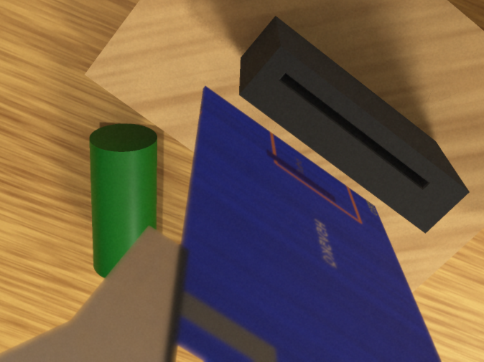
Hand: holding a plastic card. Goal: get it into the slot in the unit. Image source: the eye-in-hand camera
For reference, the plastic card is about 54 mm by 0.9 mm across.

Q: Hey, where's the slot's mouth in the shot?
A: x=356, y=132
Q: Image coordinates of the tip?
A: x=291, y=148
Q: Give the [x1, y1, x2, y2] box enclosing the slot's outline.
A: [280, 73, 428, 188]
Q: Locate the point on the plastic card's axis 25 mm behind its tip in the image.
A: x=302, y=197
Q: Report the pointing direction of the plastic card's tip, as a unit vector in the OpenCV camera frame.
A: [0.02, -0.32, 0.95]
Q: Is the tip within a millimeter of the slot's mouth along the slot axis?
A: No
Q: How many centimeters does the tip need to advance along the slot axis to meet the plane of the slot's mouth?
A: 2.66 cm
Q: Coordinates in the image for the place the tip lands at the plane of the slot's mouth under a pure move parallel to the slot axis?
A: x=285, y=108
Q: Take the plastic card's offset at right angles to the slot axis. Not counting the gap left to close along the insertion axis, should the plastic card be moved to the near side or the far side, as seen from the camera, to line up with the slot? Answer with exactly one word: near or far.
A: far
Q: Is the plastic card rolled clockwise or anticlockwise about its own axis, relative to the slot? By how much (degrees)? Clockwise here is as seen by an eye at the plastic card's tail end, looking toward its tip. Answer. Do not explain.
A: 1° anticlockwise
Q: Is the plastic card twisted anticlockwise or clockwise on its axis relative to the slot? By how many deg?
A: 1° anticlockwise
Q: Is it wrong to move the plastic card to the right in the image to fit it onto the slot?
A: No
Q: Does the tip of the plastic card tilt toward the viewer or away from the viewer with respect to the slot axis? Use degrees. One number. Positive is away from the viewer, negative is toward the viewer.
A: 1
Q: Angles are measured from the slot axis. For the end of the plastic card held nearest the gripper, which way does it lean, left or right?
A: right
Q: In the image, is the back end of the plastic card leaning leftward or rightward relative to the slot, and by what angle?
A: Rightward, 2°
